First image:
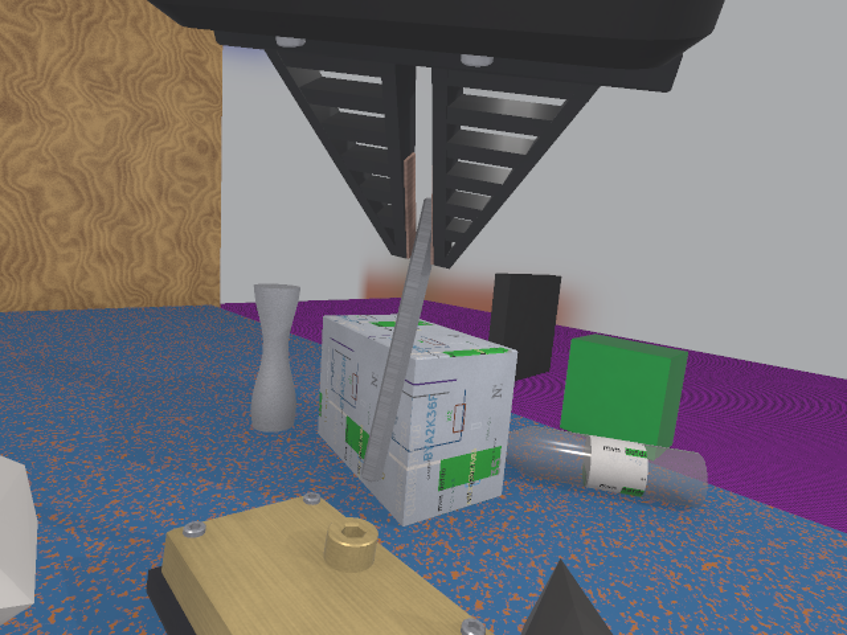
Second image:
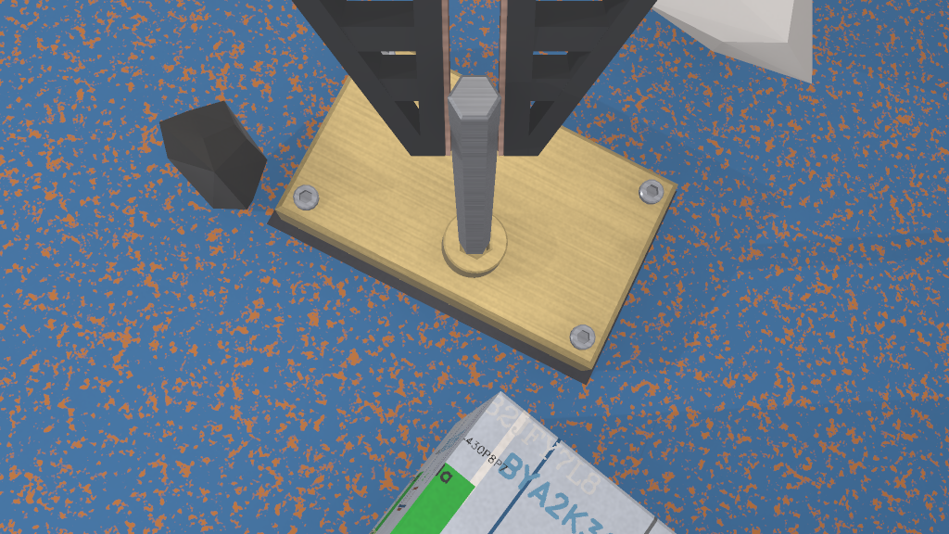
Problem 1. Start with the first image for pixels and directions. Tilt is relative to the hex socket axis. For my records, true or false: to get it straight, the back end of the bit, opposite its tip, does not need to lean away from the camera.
False
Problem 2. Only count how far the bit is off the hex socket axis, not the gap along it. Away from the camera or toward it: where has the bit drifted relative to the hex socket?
Away from it
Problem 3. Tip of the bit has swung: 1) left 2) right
1
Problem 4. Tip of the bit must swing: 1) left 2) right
2
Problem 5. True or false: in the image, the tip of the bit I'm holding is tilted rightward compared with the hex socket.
False
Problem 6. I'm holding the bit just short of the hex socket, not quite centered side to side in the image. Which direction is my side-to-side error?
Rightward.
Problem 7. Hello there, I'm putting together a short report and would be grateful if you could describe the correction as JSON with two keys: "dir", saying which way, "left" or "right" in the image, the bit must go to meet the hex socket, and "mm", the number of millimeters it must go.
{"dir": "left", "mm": 2.5}
